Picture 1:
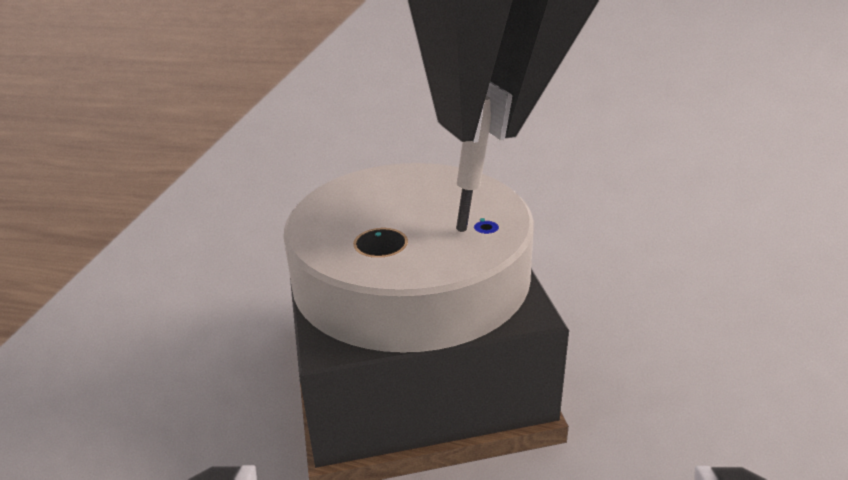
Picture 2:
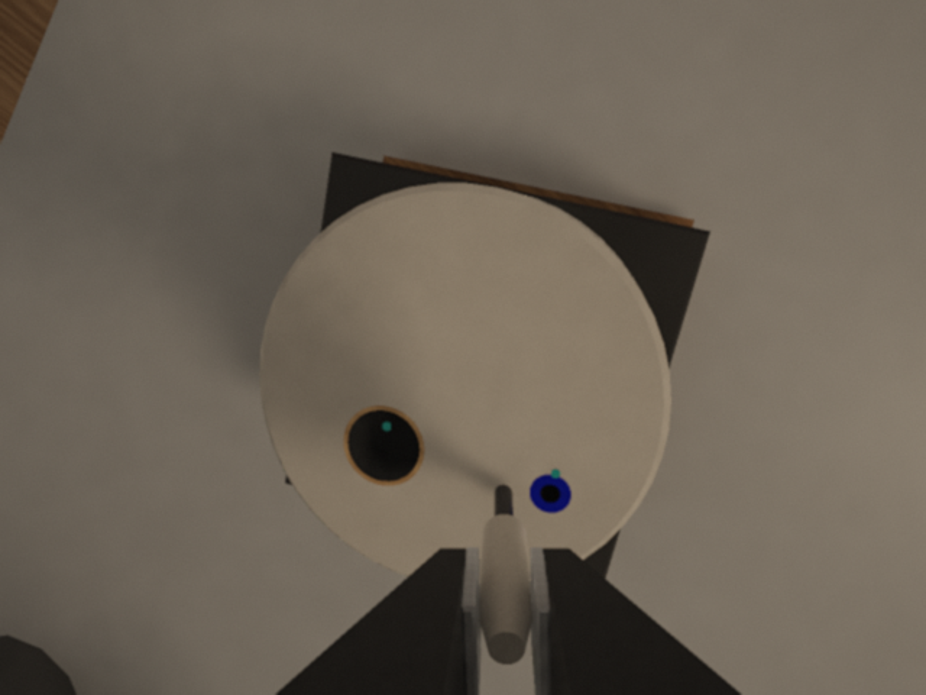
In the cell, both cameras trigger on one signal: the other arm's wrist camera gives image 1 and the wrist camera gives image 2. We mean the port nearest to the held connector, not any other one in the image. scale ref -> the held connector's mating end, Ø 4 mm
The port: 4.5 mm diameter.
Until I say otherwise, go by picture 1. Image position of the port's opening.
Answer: [486, 227]
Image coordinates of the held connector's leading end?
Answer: [461, 230]
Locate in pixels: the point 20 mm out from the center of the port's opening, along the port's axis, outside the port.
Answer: [487, 178]
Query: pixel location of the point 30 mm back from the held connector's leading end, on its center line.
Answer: [473, 152]
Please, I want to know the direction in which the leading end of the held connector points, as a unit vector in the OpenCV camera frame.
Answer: [-0.11, 0.86, 0.49]
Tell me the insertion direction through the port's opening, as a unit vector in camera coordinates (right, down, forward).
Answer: [0.03, 0.84, 0.54]
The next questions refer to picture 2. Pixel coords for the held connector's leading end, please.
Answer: [503, 491]
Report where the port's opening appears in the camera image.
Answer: [550, 493]
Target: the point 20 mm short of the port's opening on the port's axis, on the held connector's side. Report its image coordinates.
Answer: [542, 540]
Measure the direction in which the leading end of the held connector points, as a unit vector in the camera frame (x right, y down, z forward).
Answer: [0.06, -0.22, 0.97]
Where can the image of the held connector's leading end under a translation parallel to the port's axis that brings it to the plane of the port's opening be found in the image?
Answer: [504, 488]
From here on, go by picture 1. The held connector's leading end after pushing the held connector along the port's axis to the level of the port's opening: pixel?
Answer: [461, 233]
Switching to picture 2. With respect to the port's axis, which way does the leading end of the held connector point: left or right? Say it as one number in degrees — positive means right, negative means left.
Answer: -9
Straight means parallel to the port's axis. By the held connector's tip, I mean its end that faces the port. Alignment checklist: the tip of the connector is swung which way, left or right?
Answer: left
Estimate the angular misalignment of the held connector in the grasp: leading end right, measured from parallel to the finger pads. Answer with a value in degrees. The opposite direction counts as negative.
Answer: 0
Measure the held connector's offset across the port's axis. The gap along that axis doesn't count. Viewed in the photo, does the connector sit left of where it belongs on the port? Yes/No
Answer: Yes
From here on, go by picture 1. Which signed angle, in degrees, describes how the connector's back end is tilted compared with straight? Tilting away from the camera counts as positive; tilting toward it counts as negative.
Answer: +4°
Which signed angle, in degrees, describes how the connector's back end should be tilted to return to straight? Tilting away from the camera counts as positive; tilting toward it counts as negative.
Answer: -4°
